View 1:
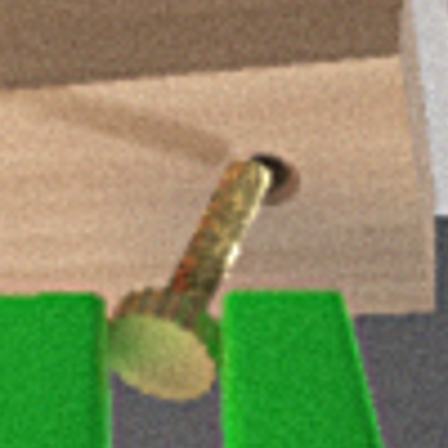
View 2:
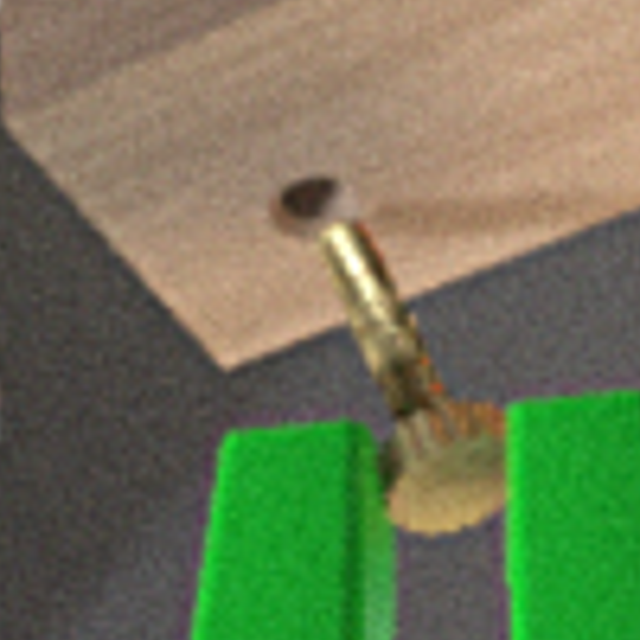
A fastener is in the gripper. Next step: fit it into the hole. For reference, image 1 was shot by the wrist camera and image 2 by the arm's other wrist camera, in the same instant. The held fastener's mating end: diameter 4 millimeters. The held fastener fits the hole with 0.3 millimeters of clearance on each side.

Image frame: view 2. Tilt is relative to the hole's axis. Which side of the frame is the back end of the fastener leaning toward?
Right
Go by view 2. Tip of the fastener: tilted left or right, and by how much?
Left by 12°
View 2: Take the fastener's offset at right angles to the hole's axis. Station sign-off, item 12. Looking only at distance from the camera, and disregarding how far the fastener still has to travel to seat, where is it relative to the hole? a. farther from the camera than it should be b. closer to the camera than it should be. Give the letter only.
a
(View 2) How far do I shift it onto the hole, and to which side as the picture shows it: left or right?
1.6 mm to the left
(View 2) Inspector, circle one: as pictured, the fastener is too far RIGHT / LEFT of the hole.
Right
